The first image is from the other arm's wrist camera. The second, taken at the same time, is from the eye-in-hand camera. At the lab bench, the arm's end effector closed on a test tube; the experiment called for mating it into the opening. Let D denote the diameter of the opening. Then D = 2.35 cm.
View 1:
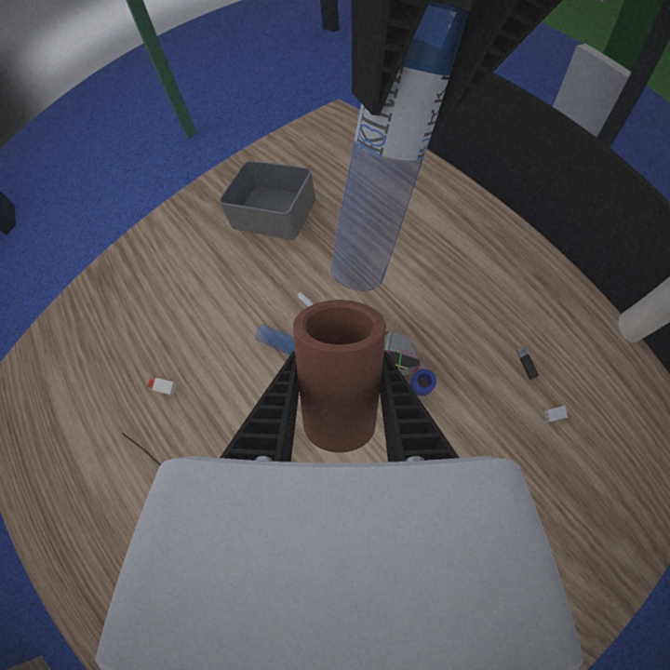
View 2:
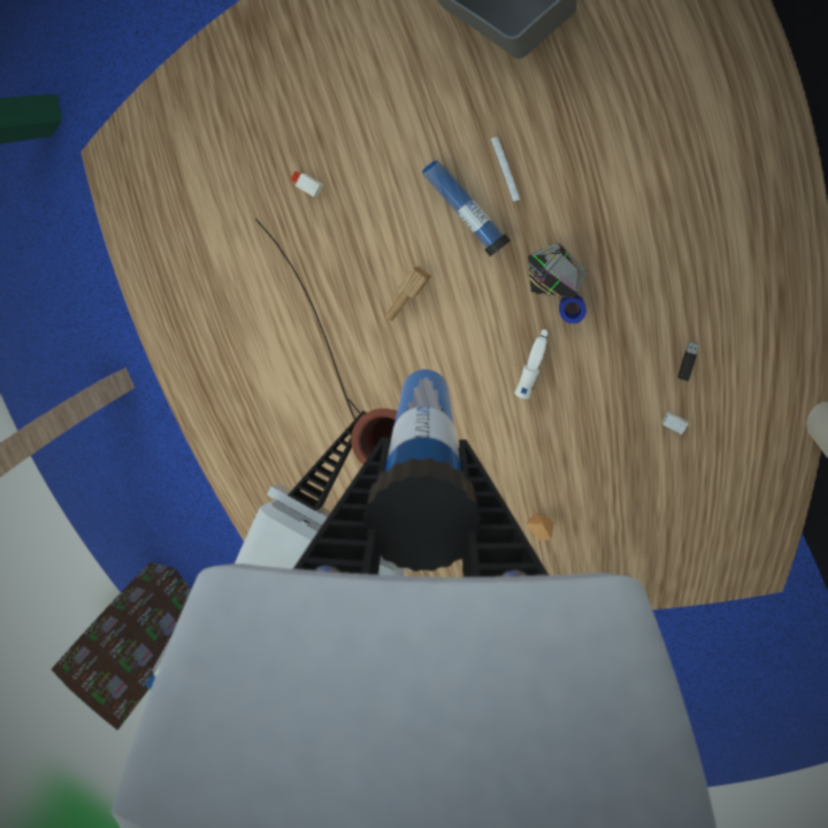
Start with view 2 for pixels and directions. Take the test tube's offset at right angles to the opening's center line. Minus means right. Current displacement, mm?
-20.6 mm
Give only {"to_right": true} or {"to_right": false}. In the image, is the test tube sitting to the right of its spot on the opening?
{"to_right": true}
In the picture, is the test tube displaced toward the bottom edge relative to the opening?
No
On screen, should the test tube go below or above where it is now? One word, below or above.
below
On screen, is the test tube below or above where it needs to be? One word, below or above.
above
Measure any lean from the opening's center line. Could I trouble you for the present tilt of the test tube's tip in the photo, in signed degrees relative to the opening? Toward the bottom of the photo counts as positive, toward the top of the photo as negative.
-20°
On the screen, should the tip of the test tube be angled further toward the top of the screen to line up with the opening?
No
